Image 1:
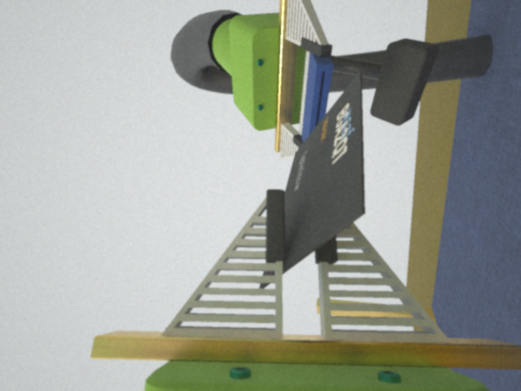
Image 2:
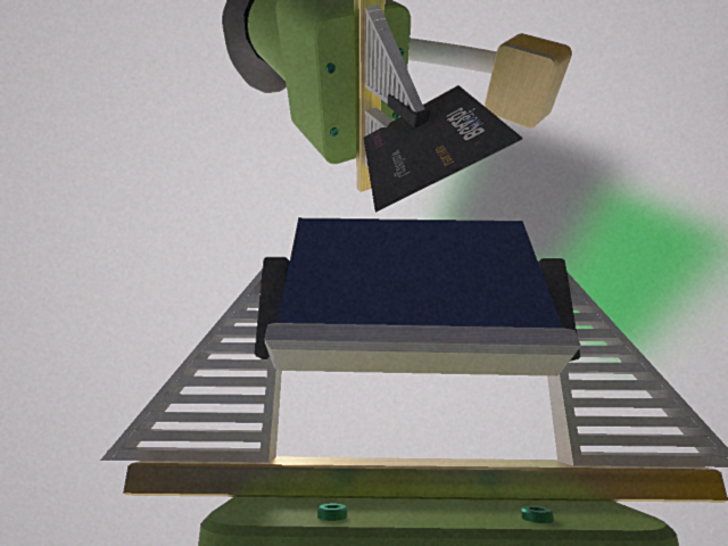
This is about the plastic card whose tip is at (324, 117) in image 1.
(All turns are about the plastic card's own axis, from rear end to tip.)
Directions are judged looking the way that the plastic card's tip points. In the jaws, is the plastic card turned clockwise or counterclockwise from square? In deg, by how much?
27.4° clockwise

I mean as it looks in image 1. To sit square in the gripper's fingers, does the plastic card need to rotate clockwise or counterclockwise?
counterclockwise

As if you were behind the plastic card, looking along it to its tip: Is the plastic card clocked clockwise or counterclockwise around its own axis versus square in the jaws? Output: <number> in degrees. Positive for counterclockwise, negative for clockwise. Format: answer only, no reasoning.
-27.4

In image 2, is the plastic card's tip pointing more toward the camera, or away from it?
toward
